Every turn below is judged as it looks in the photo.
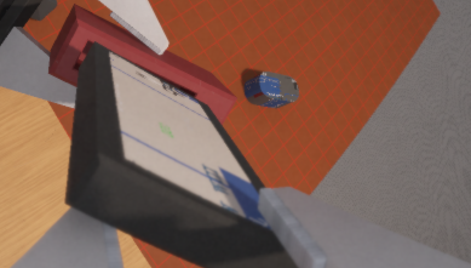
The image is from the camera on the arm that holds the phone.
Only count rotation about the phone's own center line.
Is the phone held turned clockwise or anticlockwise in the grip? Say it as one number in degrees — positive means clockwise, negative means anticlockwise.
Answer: 30.0

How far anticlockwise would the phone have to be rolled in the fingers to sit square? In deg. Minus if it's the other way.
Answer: 30.0

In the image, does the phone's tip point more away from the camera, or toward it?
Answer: away
